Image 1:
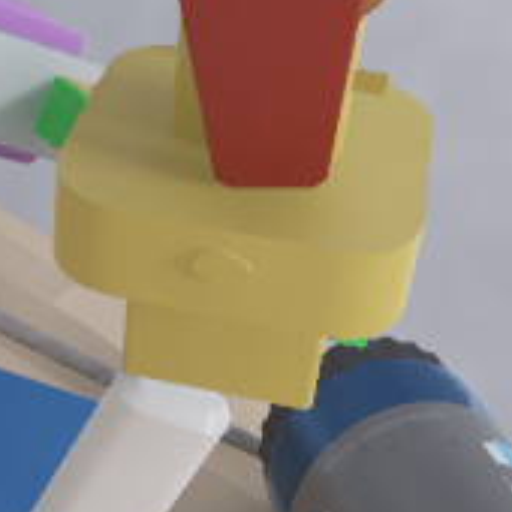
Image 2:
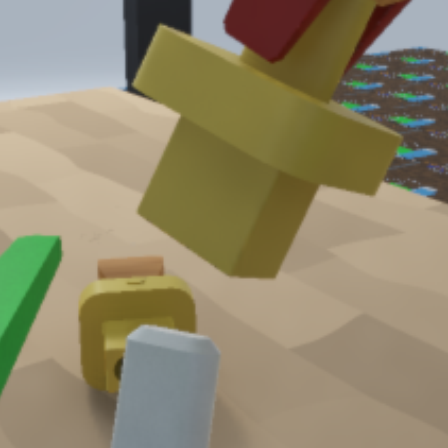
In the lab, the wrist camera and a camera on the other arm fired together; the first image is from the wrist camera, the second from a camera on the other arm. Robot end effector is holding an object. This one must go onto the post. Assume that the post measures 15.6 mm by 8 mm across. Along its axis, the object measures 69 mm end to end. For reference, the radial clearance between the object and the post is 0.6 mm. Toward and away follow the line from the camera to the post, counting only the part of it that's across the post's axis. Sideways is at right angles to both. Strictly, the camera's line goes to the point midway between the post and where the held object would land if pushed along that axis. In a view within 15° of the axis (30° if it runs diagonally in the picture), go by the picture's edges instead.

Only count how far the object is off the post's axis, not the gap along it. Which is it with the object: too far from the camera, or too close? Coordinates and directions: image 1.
Too close to the camera, 5 mm.
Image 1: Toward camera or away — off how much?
5 mm toward the camera.
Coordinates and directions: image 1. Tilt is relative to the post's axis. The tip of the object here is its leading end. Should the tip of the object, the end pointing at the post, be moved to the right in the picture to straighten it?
No
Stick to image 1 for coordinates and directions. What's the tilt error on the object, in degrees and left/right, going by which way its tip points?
20° right
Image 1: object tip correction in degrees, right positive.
-20
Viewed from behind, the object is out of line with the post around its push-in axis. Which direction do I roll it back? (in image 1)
Counterclockwise
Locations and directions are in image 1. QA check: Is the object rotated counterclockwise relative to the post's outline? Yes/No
No
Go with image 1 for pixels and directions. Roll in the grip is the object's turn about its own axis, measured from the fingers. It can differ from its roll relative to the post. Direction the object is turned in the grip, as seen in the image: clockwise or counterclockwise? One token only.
clockwise
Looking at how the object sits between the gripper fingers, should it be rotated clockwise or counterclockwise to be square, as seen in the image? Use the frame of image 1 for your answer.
Counterclockwise
